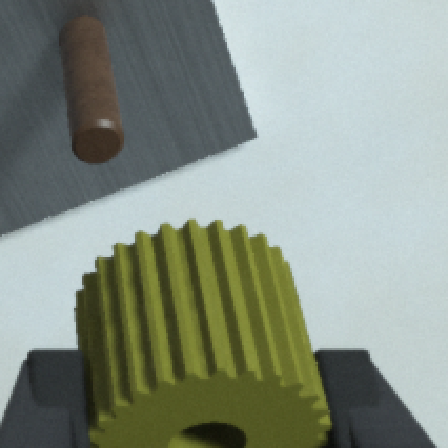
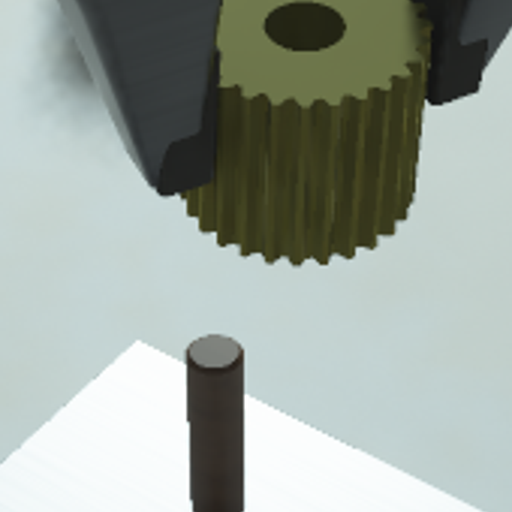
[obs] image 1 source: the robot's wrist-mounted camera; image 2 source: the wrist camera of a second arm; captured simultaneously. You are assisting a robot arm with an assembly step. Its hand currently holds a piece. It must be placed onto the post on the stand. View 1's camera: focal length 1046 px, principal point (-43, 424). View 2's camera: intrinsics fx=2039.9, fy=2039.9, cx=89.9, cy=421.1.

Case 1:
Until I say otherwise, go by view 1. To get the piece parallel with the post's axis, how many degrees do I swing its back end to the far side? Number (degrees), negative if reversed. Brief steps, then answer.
Leading end at (181, 299)
20 mm back along its center line: (202, 419)
If it were straight, that would be at (204, 413)
The difference has a component of 5.9 px to the far side
At about 5.18 px/mm, that's 5.9 / 5.18 = 1.1 mm
Its back end leans asin(1.1 / 20) = 3° that way, so its leading end points to the near side
Final answer: -3
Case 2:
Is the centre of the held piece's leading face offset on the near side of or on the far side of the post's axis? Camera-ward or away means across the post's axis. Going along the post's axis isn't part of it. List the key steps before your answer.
View 1: leading end at (181, 299), post at (98, 145)
View 2: leading end at (296, 185), post at (214, 351)
Let g be the gap along the axis, d the offset away from view 1's camera, and s the offset to the right in view 1
s ≈ 7.7 mm
In view 1 it looks 21.7 mm out along the axis: 0.58 g + 0.81 d - 0.03 s = 21.7
In view 2 it looks 19.9 mm out along the axis: 0.73 g - 0.52 d + 0.45 s = 19.9
Solving: g = 27.7 mm, d = 7.3 mm
Final answer: Far side
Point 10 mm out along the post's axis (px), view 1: (104, 187)
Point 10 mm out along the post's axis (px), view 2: (212, 294)
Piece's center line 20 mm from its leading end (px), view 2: (303, 53)
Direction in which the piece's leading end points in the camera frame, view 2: [0.04, 0.67, 0.74]
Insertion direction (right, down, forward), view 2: [0.06, 0.71, 0.71]
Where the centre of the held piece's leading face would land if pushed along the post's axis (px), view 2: (294, 350)
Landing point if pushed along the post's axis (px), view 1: (156, 172)
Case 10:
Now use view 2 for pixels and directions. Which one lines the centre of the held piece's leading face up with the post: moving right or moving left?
Left
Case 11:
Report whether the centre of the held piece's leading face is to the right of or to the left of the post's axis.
Right
